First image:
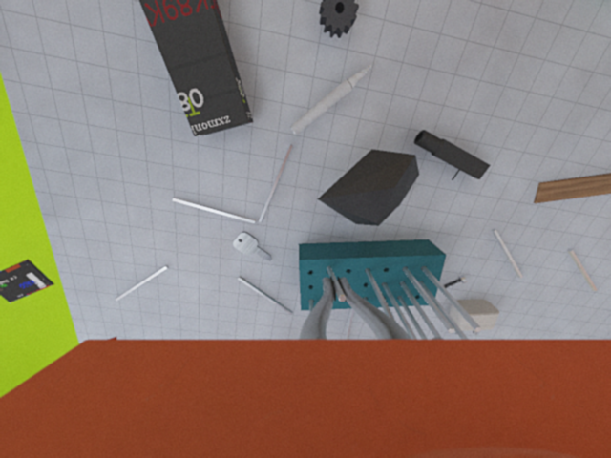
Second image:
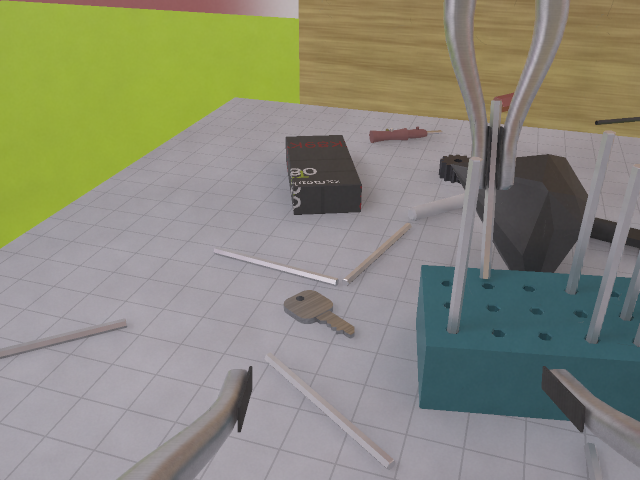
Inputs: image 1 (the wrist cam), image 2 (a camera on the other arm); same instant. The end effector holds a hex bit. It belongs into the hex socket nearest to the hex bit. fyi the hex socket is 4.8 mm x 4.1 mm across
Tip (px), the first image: [328, 268]
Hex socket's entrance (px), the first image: [329, 271]
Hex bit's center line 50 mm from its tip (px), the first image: [337, 286]
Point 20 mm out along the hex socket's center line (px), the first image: [333, 286]
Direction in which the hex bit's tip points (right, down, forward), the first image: [0.00, -0.06, 1.00]
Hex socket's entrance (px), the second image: [488, 285]
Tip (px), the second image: [484, 278]
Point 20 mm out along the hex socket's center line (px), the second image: [495, 241]
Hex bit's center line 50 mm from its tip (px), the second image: [493, 153]
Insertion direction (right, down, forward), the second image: [0.00, 0.87, 0.49]
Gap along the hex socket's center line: 0.7 mm
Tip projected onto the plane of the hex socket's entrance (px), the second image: [484, 279]
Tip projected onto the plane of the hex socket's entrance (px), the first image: [328, 268]
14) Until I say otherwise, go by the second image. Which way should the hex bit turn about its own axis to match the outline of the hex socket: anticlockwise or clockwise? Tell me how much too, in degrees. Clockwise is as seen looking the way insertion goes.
Hard to tell from this view: somewhere between 23 degrees clockwise and 19 degrees anticlockwise. A closer look or another angle would help.
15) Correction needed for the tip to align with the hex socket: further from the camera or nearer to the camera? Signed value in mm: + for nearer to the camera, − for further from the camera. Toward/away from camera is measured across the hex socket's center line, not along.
3.8
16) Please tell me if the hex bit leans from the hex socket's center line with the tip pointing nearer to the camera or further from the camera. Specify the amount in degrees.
Nearer, 20 degrees
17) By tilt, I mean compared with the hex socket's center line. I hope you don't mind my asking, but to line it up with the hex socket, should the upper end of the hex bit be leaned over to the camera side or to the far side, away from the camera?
Camera side
